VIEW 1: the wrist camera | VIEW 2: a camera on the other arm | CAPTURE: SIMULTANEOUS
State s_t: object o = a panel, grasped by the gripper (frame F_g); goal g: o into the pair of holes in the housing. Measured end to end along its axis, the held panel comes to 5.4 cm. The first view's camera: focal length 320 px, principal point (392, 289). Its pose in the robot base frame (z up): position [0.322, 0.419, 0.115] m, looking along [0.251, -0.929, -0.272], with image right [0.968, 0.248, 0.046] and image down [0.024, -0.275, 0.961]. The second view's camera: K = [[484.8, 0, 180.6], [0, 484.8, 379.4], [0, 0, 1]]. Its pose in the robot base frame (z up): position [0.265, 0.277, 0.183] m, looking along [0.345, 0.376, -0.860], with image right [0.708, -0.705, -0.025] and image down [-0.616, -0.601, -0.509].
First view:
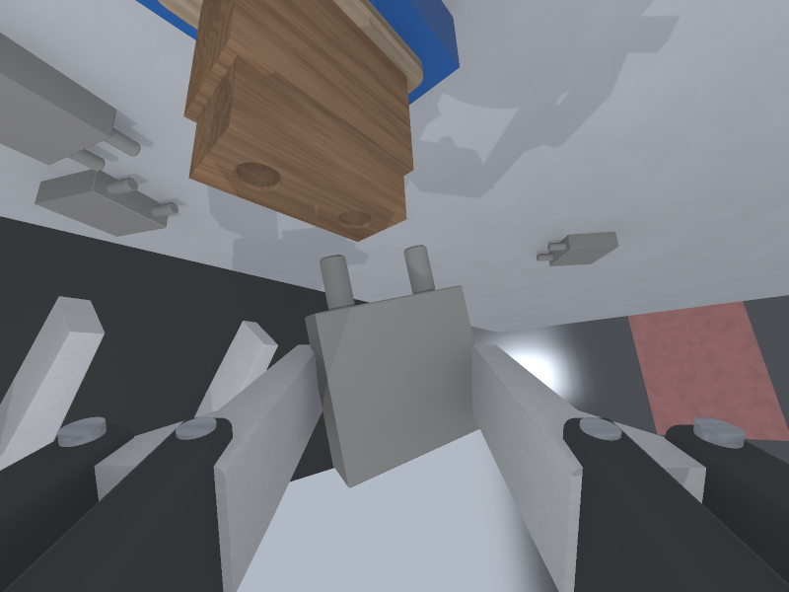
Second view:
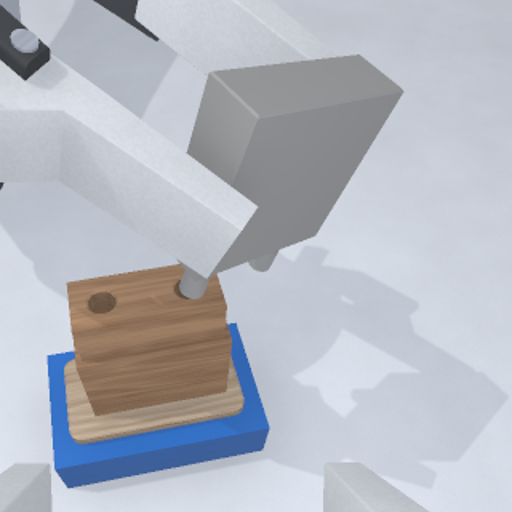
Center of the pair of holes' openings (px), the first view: (312, 201)
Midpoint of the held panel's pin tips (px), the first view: (375, 252)
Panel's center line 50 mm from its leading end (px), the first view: (412, 429)
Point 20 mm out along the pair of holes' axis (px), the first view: (310, 285)
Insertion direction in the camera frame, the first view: [-0.05, -0.96, 0.27]
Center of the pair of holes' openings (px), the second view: (145, 294)
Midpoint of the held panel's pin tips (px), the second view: (226, 277)
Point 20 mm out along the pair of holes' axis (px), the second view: (138, 242)
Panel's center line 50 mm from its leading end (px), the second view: (305, 102)
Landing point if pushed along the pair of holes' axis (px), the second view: (225, 288)
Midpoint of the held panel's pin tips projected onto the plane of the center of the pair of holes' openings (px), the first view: (375, 236)
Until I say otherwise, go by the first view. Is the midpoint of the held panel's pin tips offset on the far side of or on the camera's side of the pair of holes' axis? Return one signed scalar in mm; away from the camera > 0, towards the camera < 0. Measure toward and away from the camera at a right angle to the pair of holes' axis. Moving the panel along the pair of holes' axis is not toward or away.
17.5
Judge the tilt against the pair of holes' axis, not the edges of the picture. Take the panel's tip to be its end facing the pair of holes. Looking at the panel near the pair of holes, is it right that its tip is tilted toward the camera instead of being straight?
Yes
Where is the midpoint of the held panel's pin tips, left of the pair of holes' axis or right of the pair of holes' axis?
Right
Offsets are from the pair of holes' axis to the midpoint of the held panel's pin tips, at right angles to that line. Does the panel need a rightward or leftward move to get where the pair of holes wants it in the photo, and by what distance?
Leftward, 15.7 mm
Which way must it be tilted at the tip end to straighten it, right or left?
right
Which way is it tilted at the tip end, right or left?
left
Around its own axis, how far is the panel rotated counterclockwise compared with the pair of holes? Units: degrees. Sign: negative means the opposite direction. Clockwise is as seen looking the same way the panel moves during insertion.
25
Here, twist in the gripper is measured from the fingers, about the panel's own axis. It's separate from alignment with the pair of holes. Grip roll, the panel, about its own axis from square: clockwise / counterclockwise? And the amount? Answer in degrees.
Clockwise, 26°
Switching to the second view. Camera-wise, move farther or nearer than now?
Nearer
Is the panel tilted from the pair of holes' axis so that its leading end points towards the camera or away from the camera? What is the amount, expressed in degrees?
Towards, 1°
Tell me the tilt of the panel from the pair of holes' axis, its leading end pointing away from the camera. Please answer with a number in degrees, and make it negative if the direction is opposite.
-1
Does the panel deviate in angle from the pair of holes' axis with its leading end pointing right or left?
Left
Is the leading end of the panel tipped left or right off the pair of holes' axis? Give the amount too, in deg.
Left, 15°
